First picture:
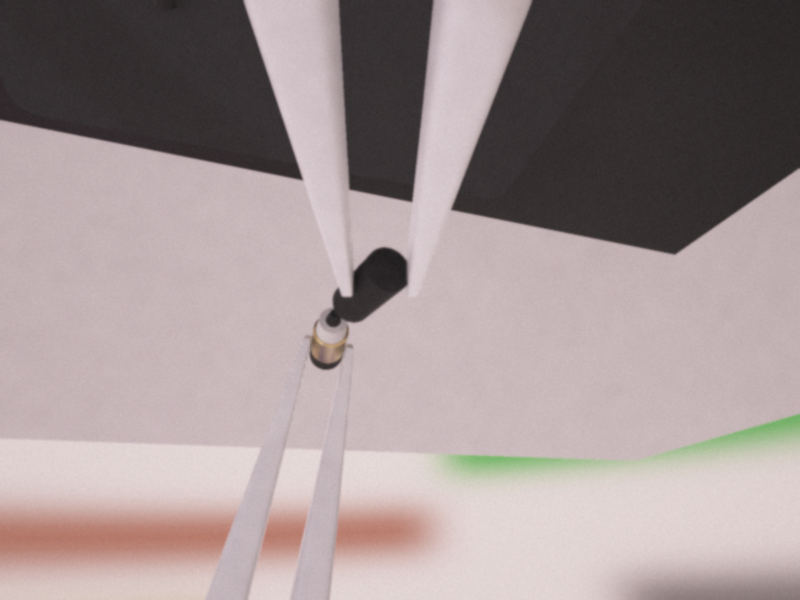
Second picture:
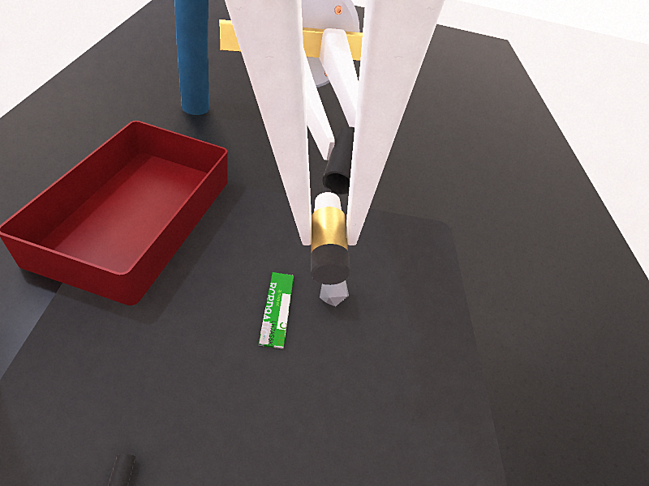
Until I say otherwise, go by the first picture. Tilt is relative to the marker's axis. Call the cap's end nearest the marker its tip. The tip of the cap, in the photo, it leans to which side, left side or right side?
left

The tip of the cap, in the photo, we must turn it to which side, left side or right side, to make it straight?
right

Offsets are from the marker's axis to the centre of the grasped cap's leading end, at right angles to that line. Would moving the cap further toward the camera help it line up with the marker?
Yes

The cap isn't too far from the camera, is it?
Yes, it is.

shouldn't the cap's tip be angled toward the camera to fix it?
yes

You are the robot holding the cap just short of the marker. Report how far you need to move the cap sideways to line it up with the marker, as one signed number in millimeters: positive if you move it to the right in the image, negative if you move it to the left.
-4.7 mm

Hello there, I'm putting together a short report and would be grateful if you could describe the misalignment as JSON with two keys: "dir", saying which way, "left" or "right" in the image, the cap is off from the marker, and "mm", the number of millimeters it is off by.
{"dir": "right", "mm": 4.7}

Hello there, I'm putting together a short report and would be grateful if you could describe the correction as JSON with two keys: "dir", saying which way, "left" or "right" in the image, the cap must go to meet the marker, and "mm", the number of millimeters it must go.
{"dir": "left", "mm": 4.7}
